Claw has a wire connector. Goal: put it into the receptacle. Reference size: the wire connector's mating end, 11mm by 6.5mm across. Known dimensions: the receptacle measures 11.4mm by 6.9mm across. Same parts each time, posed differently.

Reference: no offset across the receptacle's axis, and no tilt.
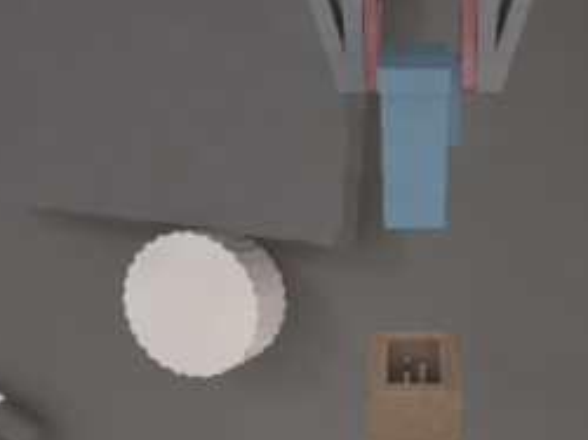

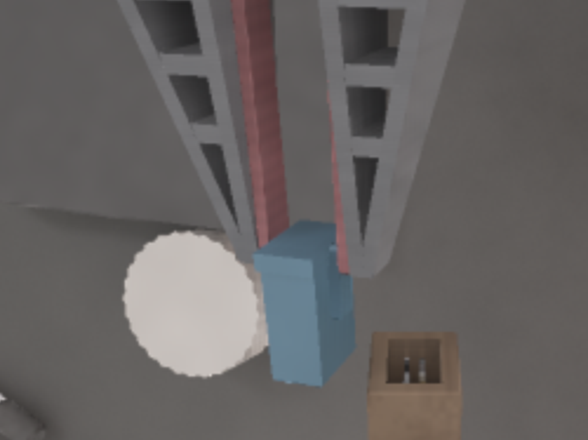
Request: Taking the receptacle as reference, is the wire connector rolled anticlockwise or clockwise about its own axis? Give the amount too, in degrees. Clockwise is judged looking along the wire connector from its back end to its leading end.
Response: Clockwise, 18.1°
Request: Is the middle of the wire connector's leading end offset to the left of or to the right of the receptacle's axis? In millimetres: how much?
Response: Left, 12 mm
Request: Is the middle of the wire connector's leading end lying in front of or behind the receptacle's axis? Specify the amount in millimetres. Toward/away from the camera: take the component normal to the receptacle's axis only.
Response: In front, 1 mm

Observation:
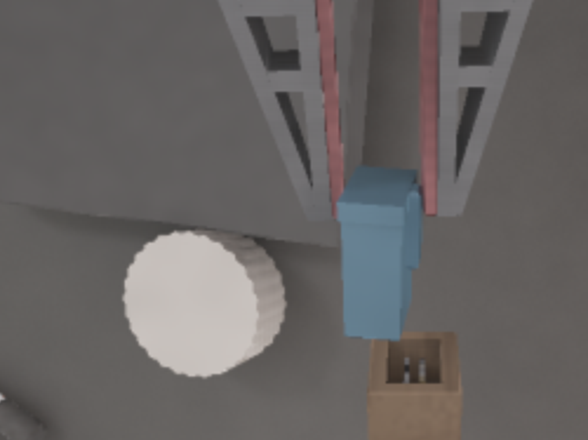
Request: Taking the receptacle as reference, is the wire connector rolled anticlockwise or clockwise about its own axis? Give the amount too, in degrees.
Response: Clockwise, 6.7°
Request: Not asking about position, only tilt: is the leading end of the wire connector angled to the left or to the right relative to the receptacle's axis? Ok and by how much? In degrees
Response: Left, 1.7°
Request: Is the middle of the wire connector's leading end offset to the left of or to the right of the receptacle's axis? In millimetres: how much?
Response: Left, 4 mm
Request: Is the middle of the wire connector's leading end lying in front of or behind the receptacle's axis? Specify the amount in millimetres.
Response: In front, 1 mm

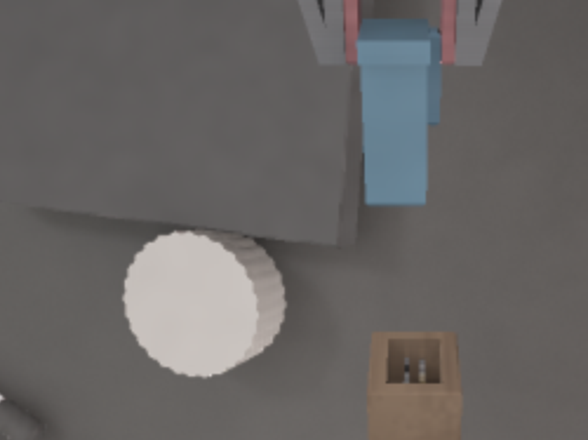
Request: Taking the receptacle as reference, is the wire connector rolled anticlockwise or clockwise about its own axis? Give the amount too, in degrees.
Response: 0.0°
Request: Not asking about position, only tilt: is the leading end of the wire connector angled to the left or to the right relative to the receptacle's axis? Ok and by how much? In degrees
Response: 0.0°
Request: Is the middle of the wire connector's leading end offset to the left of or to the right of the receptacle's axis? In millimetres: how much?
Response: Left, 2 mm
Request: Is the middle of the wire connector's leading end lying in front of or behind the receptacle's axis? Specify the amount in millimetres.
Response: Behind, 2 mm

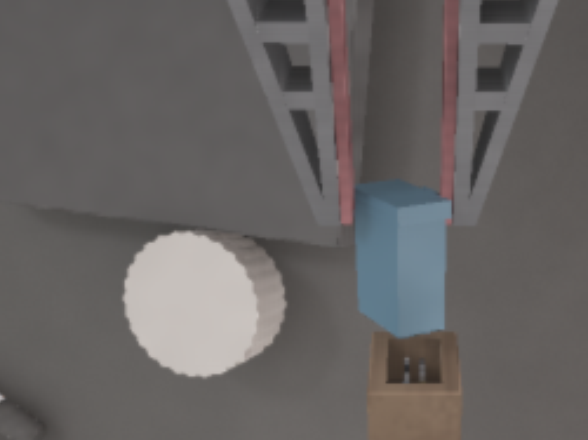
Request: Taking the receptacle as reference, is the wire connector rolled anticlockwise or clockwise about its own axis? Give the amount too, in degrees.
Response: Anticlockwise, 29.5°
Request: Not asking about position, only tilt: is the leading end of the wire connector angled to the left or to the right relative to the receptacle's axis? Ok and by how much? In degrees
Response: Right, 0.1°
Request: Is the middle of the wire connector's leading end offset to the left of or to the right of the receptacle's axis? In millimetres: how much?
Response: Left, 2 mm
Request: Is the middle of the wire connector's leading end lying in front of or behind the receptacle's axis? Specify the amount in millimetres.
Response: Behind, 4 mm

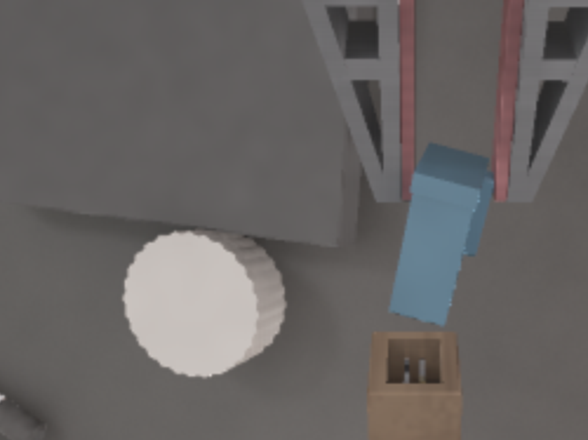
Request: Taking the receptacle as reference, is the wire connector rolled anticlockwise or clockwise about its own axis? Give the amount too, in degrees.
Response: Clockwise, 8.5°
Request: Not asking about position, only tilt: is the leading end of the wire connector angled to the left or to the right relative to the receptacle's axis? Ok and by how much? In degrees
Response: Left, 11.8°
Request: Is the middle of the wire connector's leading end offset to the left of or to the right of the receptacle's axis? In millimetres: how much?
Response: Right, 1 mm
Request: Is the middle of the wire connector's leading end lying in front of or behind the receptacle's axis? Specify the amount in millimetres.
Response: In front, 2 mm

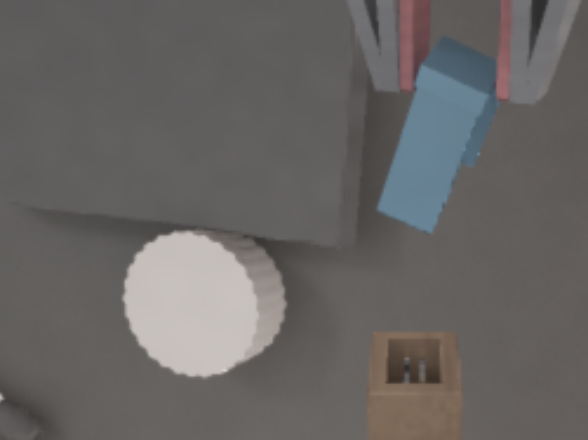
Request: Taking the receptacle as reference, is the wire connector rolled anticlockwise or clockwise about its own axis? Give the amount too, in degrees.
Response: Clockwise, 11.0°
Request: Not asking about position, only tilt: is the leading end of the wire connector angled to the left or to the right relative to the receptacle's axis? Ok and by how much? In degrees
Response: Left, 19.5°
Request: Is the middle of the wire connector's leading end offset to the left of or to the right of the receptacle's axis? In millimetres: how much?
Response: 0 mm
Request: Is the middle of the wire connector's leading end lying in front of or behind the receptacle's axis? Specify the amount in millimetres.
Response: Behind, 2 mm

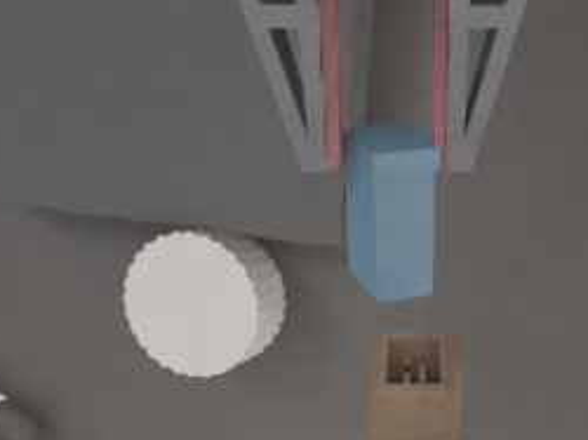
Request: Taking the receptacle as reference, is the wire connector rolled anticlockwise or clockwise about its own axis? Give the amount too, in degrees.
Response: Anticlockwise, 20.2°
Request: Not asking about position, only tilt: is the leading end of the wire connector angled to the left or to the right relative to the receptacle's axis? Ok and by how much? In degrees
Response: Right, 0.2°
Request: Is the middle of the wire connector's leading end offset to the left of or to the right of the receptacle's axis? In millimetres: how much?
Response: Left, 3 mm
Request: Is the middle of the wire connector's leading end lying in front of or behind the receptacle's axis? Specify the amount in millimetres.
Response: In front, 3 mm
